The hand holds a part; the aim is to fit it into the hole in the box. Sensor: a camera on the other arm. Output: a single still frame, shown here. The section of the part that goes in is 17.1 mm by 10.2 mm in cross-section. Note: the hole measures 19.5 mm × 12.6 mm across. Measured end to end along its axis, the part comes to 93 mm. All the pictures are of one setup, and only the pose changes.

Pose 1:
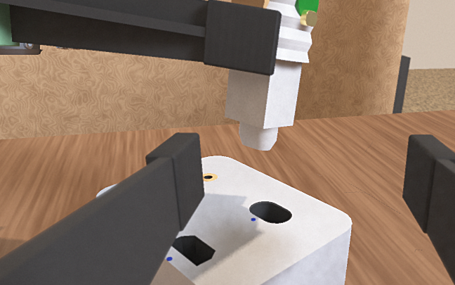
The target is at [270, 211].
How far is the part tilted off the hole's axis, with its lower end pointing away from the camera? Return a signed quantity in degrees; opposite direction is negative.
-7
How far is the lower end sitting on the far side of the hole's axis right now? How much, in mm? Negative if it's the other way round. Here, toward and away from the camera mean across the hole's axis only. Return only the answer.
7.4
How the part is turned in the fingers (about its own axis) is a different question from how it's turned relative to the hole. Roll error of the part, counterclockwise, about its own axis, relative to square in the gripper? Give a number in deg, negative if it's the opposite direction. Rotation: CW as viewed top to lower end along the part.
-28
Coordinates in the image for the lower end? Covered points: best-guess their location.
[256, 146]

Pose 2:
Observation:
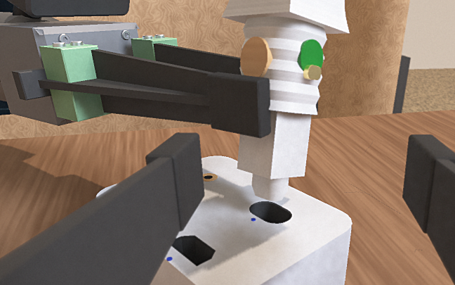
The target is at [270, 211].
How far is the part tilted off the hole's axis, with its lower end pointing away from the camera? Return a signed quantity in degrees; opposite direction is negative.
-15
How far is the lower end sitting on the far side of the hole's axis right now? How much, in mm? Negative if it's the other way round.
-1.6
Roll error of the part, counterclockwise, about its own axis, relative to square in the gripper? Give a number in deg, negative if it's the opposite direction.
-12
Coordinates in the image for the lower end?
[268, 197]

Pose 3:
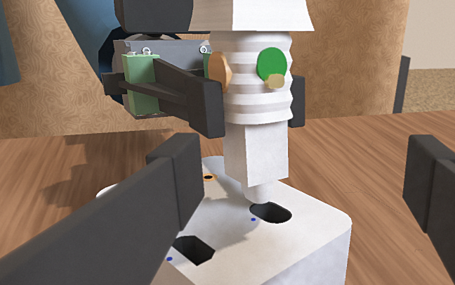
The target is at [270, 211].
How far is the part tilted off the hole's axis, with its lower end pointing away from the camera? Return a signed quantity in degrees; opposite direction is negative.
-6
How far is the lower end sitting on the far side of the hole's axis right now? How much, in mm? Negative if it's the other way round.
5.1
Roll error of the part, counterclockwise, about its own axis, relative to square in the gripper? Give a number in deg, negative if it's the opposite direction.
6
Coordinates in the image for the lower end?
[257, 198]

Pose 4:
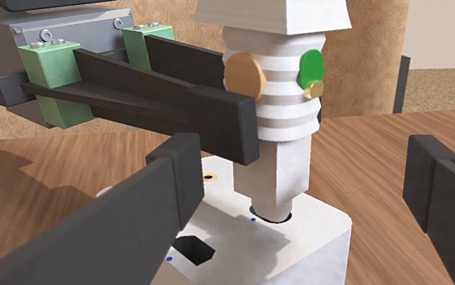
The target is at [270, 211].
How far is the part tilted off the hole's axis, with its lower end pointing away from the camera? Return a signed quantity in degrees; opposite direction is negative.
0
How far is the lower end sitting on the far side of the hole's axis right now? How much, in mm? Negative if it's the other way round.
-15.9
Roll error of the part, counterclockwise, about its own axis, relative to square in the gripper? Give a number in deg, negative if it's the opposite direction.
0
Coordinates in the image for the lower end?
[271, 214]

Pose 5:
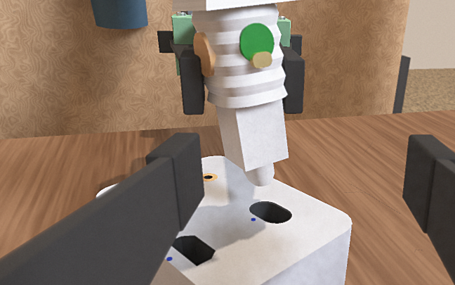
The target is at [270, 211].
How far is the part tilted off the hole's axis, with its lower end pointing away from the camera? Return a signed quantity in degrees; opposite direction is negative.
-1
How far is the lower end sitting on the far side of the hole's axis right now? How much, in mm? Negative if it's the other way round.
5.0
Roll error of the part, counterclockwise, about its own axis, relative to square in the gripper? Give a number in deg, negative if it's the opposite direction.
22
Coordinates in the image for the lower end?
[259, 180]
